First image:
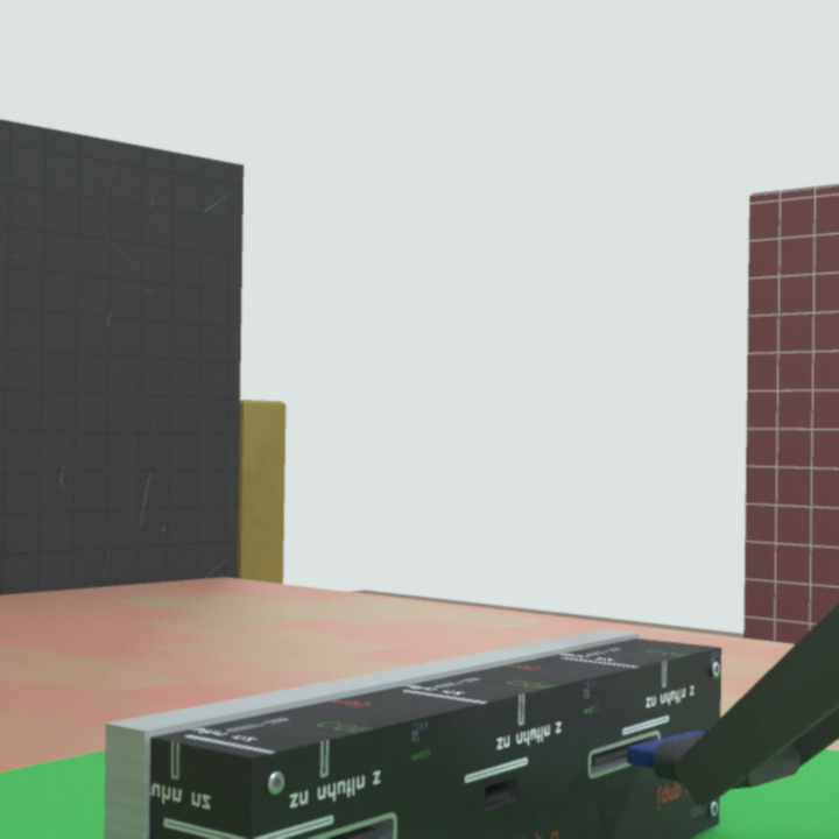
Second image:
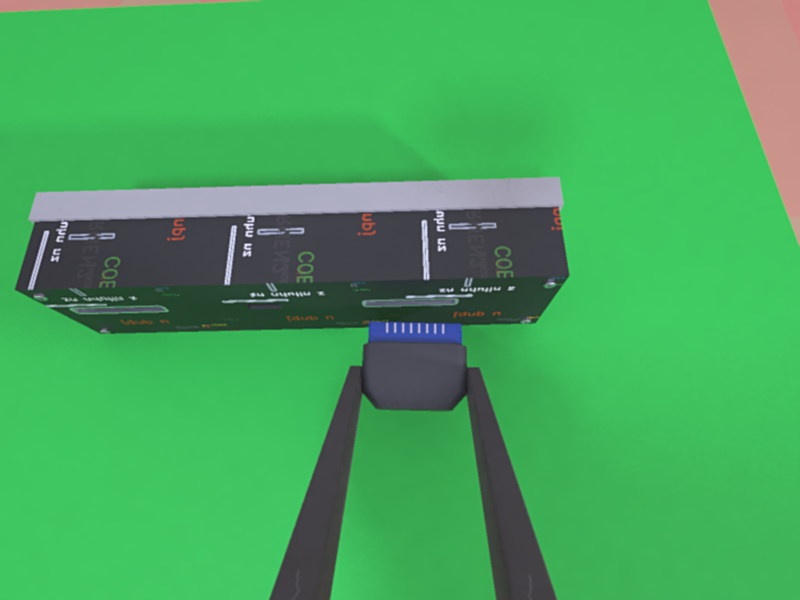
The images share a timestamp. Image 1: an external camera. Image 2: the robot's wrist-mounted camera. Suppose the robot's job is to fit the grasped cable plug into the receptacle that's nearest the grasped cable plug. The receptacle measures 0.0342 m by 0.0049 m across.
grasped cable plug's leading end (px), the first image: (662, 746)
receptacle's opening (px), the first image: (625, 753)
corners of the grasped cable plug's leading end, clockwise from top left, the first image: (626, 746), (696, 729), (695, 746), (626, 764)
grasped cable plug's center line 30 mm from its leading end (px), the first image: (772, 767)
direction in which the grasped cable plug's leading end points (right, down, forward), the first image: [-0.77, -0.02, 0.64]
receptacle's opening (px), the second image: (410, 302)
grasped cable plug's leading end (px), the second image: (415, 324)
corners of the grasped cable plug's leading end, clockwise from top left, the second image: (368, 321), (461, 323), (460, 327), (369, 324)
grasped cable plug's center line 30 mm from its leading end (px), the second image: (414, 407)
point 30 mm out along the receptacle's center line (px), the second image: (412, 381)
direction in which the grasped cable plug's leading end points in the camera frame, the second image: [0.02, -0.94, 0.35]
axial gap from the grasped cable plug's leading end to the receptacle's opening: 0.97 cm
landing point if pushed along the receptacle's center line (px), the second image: (414, 299)
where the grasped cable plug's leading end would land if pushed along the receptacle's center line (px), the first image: (628, 741)

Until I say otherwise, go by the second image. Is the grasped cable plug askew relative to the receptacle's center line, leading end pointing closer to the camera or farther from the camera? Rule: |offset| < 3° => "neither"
neither

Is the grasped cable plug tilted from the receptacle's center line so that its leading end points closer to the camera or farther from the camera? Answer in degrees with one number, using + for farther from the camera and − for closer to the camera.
-1

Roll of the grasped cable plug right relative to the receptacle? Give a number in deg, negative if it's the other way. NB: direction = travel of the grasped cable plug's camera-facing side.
1

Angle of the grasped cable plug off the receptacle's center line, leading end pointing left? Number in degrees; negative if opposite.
-2

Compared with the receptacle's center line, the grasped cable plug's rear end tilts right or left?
left

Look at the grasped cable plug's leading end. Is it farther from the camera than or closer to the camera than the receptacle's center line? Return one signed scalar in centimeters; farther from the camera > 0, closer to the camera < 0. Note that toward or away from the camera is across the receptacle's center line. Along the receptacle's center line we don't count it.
-0.29

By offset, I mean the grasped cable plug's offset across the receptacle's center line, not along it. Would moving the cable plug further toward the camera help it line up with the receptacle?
No

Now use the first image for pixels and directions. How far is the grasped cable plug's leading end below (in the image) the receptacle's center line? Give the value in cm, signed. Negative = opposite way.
-0.32

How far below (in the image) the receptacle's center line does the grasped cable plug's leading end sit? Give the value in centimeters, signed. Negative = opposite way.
-0.32

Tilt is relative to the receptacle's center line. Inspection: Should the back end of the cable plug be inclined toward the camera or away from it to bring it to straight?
The back end should be inclined 2° away from the camera.
